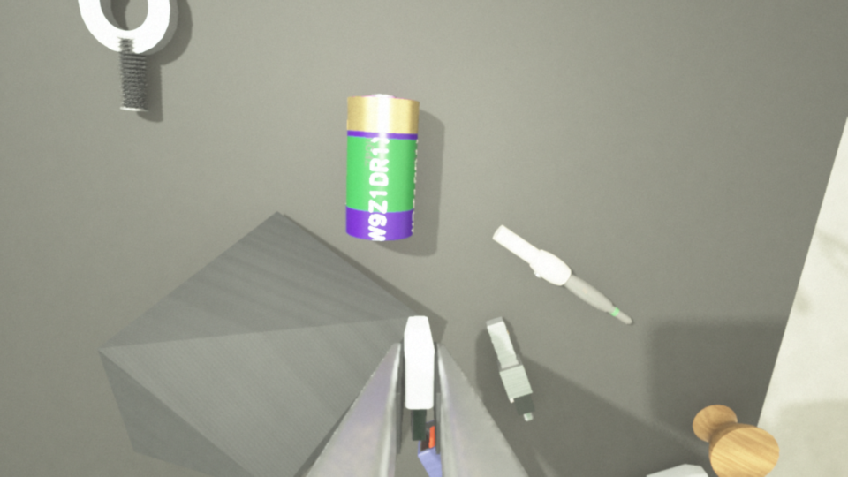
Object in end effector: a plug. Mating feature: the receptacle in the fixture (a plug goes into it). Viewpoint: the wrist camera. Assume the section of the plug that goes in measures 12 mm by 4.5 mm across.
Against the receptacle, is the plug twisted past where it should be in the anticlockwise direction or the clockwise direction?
anticlockwise
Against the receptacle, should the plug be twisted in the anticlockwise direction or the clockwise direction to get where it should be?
clockwise
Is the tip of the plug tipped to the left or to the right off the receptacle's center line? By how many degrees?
27° left
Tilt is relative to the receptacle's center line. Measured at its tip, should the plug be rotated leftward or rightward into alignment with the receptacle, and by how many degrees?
Rightward, 27°
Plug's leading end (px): (418, 429)
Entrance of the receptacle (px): (428, 435)
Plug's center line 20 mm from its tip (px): (418, 372)
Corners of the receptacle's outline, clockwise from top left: (422, 426), (435, 420), (435, 445), (420, 451)
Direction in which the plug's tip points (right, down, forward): [-0.01, 0.99, 0.17]
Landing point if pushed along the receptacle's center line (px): (423, 439)
